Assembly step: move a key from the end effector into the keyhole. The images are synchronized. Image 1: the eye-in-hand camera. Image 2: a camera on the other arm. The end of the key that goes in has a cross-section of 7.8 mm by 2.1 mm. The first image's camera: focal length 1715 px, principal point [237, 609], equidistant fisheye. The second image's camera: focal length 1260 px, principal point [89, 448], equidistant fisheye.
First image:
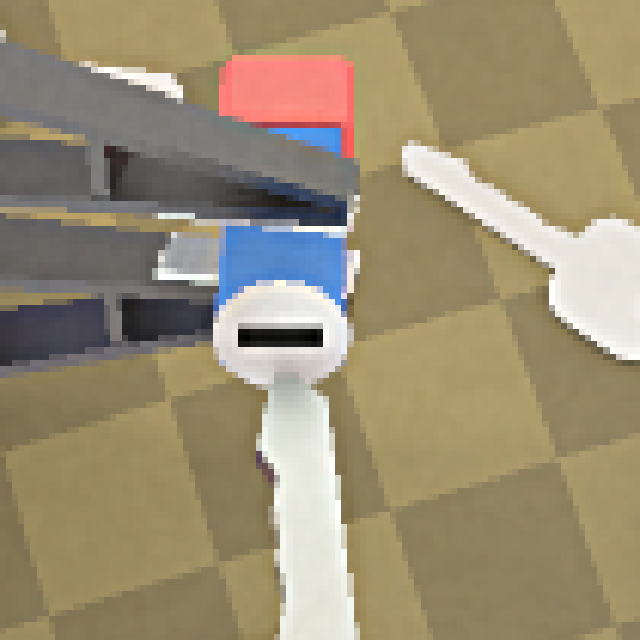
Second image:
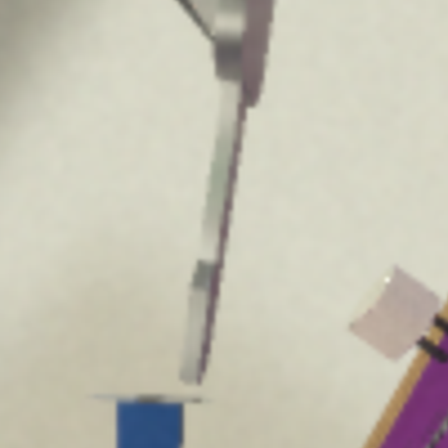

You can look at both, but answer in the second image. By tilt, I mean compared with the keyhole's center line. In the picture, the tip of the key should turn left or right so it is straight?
right

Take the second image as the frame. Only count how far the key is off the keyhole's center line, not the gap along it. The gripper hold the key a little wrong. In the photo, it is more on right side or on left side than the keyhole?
Right side

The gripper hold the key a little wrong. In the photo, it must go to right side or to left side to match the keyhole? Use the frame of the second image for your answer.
Left side

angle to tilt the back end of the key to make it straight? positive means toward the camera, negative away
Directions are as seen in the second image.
+6°

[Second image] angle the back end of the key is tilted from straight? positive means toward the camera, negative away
-6°
